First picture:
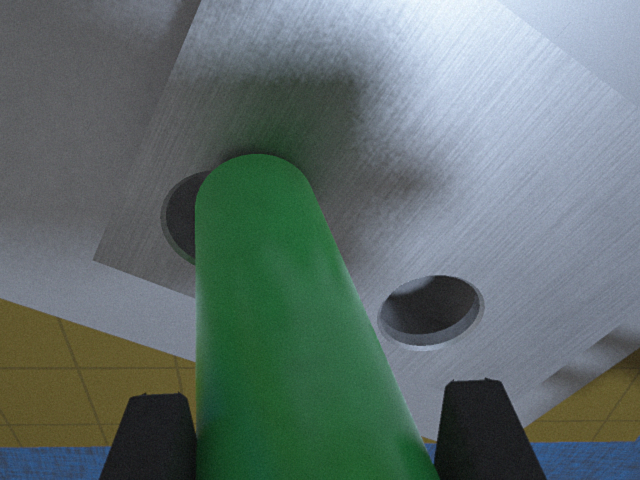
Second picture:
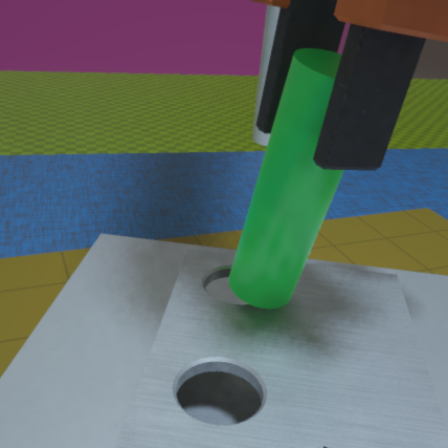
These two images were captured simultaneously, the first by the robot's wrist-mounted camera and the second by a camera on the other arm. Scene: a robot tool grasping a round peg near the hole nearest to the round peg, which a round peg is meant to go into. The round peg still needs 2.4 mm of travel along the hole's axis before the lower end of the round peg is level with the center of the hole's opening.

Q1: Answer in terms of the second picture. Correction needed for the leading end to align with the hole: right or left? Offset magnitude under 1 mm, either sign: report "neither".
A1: Left
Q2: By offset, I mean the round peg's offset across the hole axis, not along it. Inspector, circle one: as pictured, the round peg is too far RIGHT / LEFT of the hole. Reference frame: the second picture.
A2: Right
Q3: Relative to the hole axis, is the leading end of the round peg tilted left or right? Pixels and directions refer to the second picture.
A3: Left
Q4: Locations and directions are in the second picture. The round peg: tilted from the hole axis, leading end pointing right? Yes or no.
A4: No
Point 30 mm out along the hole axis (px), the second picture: [246, 209]
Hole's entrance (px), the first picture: [225, 225]
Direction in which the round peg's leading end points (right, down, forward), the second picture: [-0.19, 0.72, 0.67]
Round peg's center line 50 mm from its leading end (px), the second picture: [304, 161]
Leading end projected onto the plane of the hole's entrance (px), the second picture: [259, 291]
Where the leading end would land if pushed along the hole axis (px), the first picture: [256, 203]
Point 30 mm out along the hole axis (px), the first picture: [204, 332]
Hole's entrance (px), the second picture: [237, 283]
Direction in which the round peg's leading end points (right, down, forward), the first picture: [-0.21, -0.53, 0.82]
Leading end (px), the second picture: [260, 285]
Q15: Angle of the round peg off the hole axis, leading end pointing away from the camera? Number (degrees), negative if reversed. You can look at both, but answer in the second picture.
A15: 7
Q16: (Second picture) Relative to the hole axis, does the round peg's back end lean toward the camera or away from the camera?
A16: Toward
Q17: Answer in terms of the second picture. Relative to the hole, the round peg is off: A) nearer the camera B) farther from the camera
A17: A
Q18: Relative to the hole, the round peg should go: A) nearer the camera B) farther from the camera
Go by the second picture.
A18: B
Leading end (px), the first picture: [256, 209]
